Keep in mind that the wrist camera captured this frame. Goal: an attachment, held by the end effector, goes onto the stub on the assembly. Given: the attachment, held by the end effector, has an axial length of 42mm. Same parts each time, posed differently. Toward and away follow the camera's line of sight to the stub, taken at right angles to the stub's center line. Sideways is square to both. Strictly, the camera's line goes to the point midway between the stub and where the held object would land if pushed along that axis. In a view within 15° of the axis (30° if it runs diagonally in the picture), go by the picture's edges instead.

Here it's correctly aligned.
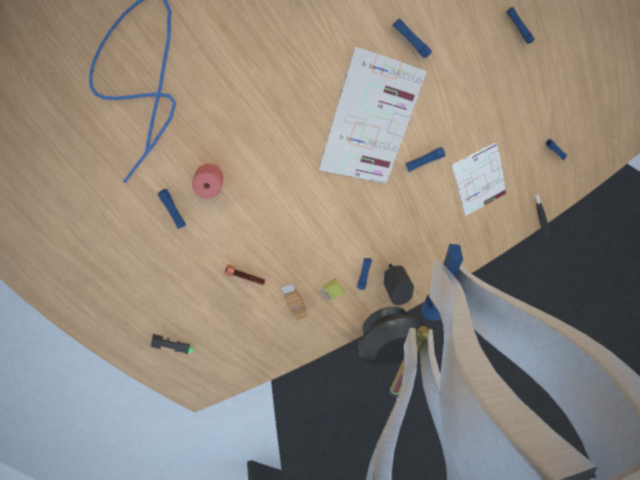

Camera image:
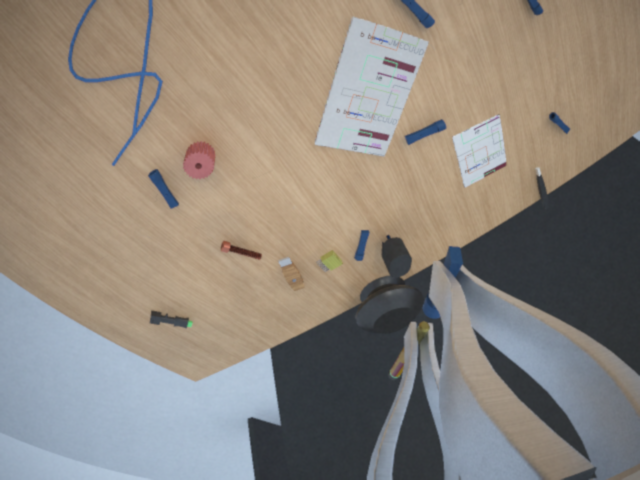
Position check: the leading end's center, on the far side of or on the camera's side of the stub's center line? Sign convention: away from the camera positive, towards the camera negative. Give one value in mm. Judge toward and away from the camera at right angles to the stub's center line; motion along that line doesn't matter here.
1.8

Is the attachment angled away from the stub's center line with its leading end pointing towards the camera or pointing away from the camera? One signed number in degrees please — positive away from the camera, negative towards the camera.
-2
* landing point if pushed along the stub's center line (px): (425,322)
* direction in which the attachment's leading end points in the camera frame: [0.03, 0.68, 0.73]
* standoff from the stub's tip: 15.5 mm

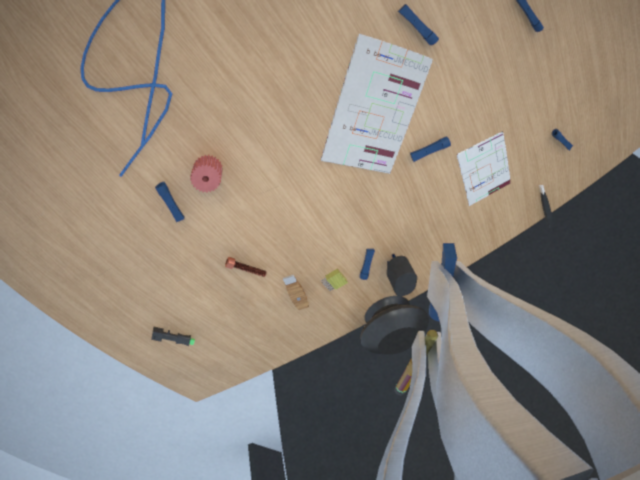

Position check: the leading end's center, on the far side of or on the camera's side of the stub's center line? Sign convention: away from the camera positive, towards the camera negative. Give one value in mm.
3.2
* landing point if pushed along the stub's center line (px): (431,327)
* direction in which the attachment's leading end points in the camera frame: [0.14, 0.75, 0.64]
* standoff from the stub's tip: 14.9 mm

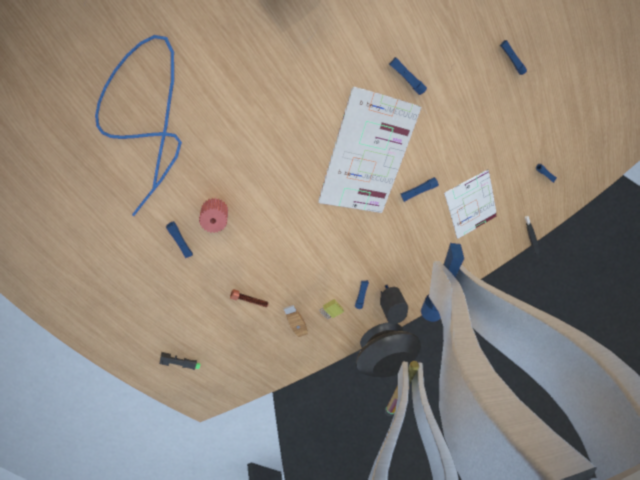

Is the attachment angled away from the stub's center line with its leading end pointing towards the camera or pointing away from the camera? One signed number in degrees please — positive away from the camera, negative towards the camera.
-2
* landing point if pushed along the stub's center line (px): (409,362)
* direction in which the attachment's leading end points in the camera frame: [-0.04, 0.75, 0.66]
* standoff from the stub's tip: 53.2 mm

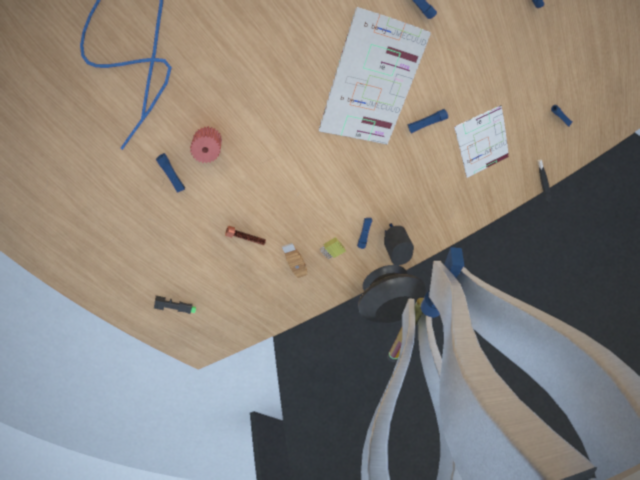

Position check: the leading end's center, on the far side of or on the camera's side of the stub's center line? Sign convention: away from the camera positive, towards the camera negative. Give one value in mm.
-8.2

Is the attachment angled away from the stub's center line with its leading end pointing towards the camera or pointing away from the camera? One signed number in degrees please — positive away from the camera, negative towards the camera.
-1
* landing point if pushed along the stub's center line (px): (425,318)
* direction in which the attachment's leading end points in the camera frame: [-0.01, 0.65, 0.76]
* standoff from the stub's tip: 11.4 mm

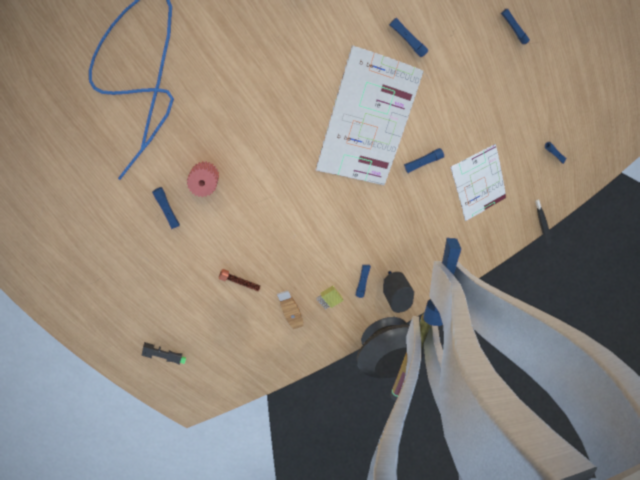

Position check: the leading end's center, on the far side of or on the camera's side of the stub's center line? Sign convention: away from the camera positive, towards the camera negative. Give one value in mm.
-1.7

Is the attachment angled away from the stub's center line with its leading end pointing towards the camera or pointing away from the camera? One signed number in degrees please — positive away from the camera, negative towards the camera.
-9
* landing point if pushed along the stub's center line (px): (433,321)
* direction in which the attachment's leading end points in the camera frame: [-0.02, 0.87, 0.49]
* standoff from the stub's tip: 1.8 mm

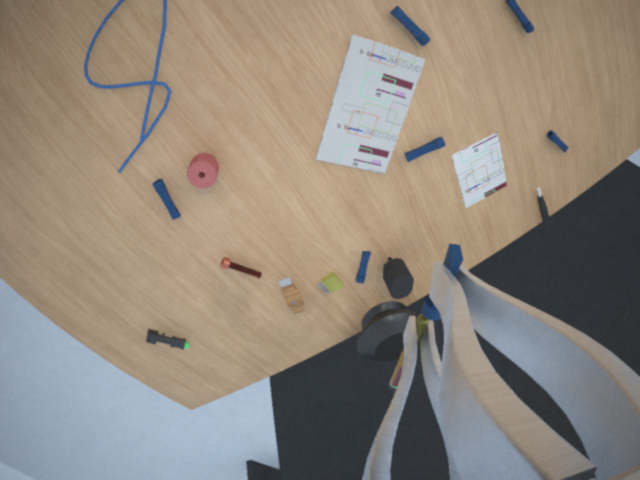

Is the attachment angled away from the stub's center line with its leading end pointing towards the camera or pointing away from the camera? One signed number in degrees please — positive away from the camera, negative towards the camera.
0
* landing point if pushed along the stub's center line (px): (429,318)
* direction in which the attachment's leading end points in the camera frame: [-0.01, 0.73, 0.68]
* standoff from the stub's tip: 5.4 mm
